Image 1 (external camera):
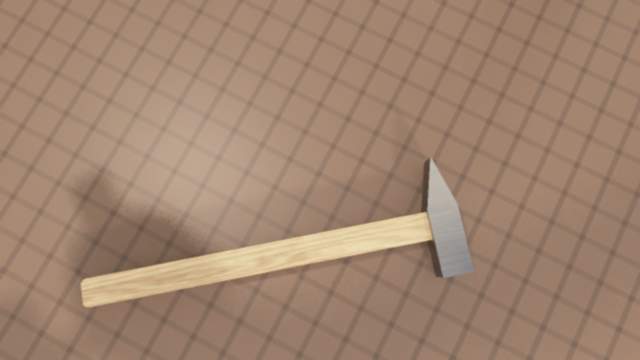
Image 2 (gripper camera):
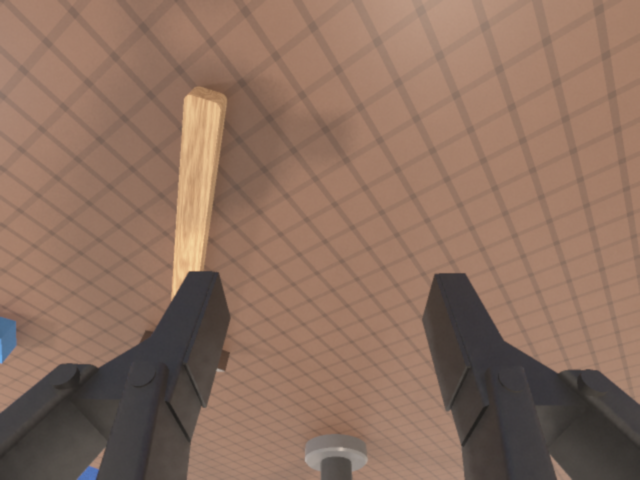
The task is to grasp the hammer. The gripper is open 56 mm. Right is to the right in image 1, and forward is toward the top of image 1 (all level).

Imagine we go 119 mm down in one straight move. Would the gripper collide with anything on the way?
No.
